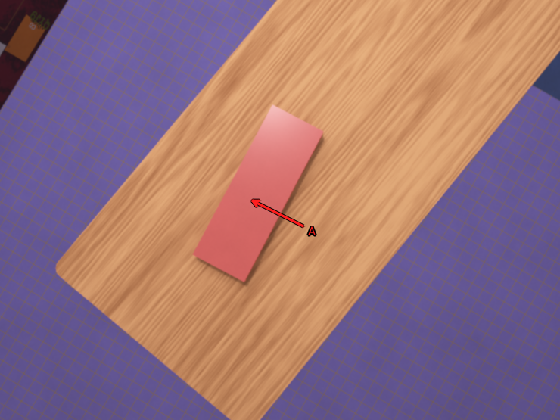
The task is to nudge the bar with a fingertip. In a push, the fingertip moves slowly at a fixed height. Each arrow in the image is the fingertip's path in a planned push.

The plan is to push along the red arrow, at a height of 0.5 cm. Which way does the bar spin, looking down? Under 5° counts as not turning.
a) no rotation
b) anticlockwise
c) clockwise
c
